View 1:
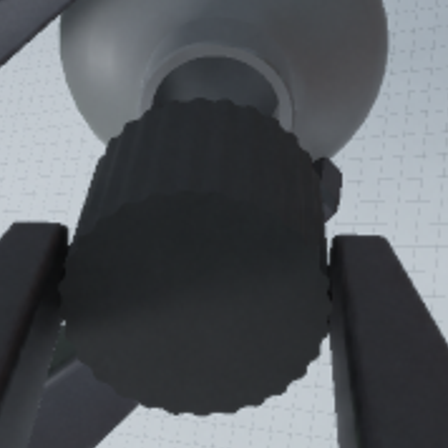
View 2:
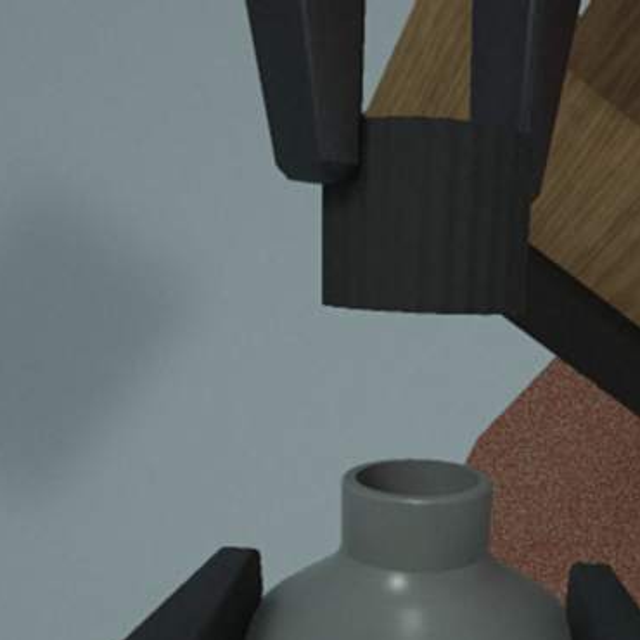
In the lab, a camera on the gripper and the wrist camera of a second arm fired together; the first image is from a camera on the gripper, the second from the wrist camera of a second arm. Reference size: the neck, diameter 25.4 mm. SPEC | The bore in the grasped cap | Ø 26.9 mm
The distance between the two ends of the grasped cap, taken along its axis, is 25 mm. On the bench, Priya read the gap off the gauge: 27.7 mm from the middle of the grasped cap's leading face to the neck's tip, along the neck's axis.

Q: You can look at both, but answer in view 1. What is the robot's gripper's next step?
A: It's lined up and straight, so slide it straight on.
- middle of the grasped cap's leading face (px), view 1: (206, 202)
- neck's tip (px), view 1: (215, 116)
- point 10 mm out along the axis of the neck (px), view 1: (212, 144)
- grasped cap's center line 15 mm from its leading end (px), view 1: (199, 263)
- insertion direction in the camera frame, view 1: [0.04, -0.42, 0.91]
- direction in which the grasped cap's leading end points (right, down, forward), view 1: [0.04, -0.42, 0.91]
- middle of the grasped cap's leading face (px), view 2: (423, 308)
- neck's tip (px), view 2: (417, 477)
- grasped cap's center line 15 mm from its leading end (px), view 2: (426, 207)
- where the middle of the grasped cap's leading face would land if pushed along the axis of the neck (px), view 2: (417, 477)
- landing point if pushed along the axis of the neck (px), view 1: (215, 116)
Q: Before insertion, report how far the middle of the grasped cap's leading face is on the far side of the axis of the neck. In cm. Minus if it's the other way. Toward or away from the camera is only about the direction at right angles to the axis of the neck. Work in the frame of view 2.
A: 0.00
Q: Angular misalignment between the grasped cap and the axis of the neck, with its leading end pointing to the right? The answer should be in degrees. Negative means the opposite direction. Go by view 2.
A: 0
